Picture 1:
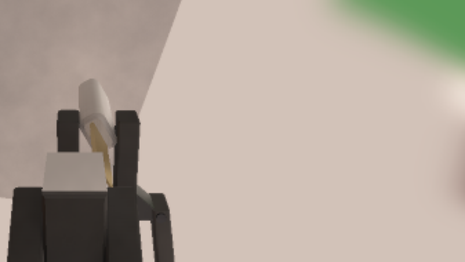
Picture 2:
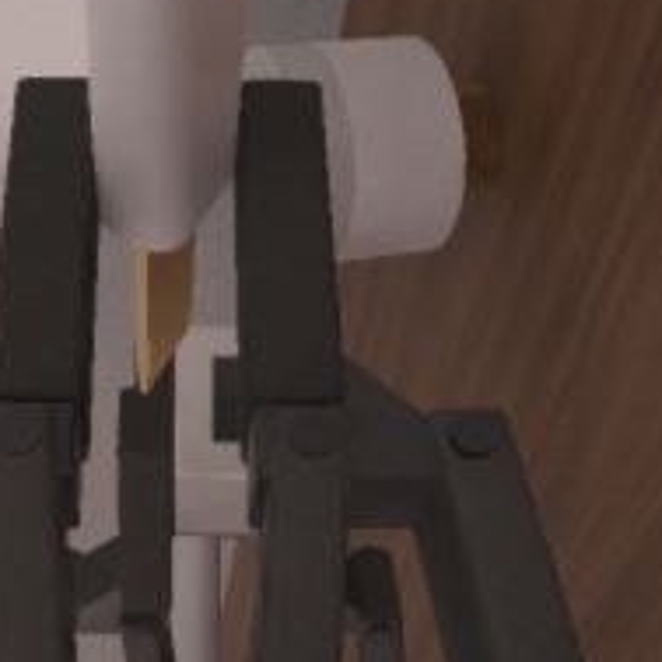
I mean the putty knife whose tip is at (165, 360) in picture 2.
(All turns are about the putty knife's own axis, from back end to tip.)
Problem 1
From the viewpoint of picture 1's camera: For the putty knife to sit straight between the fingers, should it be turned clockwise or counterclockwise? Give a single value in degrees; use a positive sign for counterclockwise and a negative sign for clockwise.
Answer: -29
